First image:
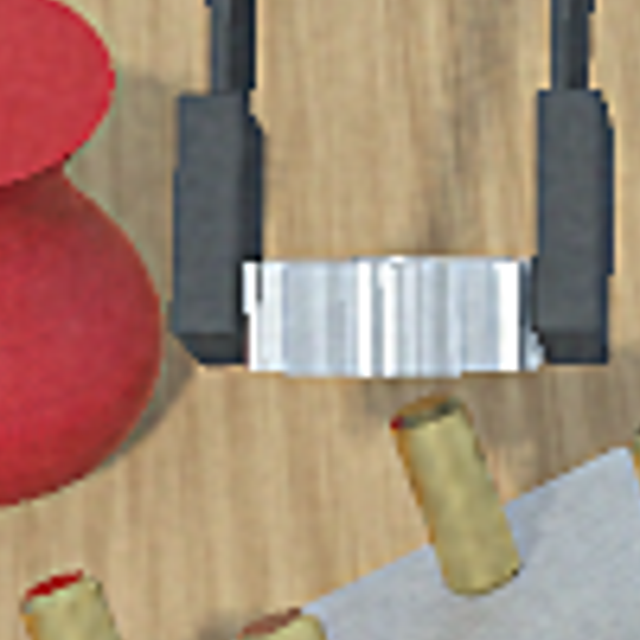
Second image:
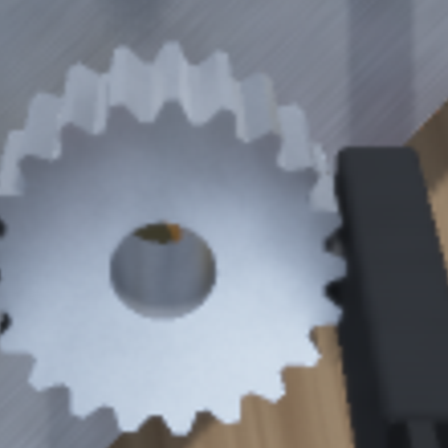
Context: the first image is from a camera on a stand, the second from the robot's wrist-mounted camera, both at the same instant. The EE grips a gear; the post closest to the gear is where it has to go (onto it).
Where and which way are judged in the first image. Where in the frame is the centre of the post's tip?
(423, 404)
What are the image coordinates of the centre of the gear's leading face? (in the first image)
(394, 366)
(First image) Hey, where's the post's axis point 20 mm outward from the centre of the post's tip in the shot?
(376, 269)
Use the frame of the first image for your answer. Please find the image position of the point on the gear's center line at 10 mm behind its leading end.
(392, 292)
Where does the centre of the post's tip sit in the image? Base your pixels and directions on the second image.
(142, 248)
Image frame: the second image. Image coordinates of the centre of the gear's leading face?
(163, 199)
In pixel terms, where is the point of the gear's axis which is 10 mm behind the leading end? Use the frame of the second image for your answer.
(163, 248)
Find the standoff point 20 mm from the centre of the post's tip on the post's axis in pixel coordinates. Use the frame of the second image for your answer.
(191, 313)
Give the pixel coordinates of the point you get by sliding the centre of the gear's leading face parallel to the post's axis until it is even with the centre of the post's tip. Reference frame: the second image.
(144, 178)
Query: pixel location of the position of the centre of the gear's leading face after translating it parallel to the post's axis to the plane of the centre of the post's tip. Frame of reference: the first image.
(414, 422)
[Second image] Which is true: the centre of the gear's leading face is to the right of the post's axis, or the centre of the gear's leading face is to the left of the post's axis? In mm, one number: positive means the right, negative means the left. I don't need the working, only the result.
0.3
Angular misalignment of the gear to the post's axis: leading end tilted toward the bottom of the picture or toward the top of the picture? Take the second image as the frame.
up
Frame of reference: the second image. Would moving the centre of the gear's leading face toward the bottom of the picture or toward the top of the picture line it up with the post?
down
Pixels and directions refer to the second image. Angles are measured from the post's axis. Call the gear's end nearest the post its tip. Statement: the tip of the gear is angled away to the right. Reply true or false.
true
